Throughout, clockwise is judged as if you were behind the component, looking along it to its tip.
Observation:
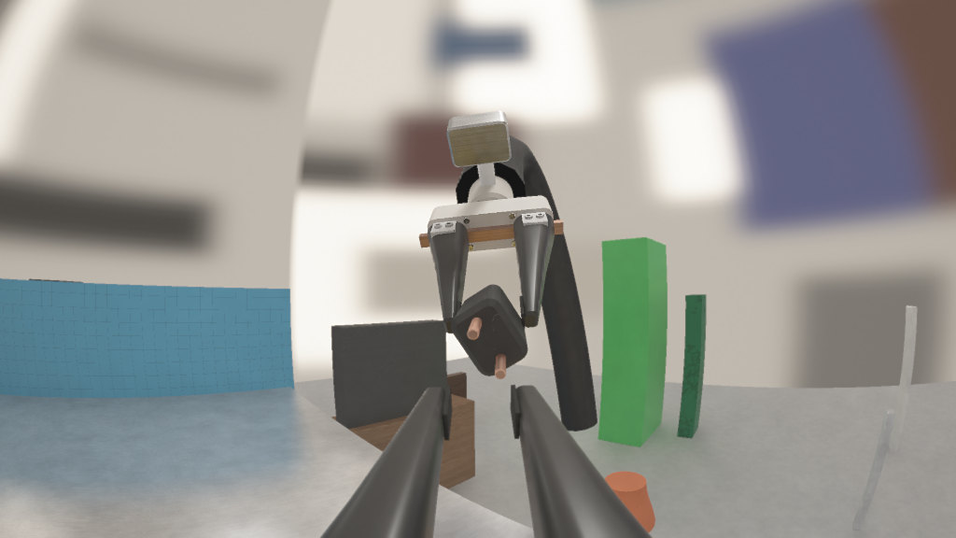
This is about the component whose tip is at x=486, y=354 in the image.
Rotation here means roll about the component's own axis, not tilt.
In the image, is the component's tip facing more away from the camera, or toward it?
Toward
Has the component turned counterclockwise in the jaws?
No
